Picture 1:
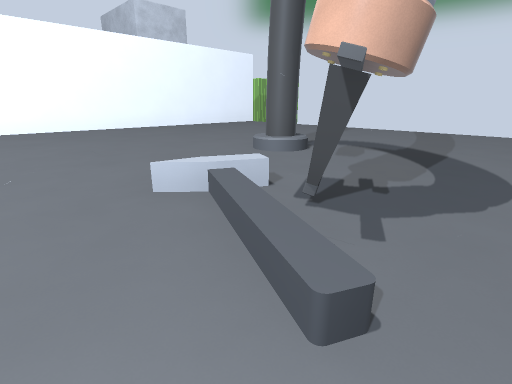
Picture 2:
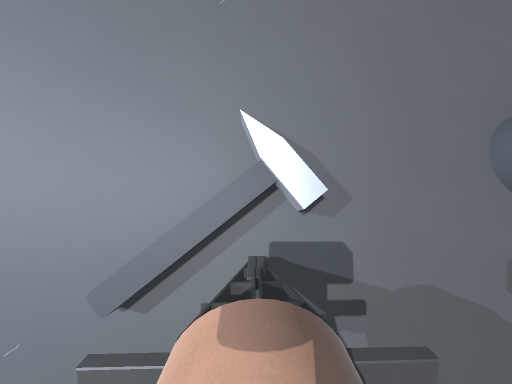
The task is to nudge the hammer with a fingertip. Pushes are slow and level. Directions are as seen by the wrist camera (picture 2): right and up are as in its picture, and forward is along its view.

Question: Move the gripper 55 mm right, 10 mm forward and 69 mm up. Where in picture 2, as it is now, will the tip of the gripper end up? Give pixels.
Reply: (318, 178)

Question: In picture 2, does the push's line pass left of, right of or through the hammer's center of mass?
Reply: Right of it

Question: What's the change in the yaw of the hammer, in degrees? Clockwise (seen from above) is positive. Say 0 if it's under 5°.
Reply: -37
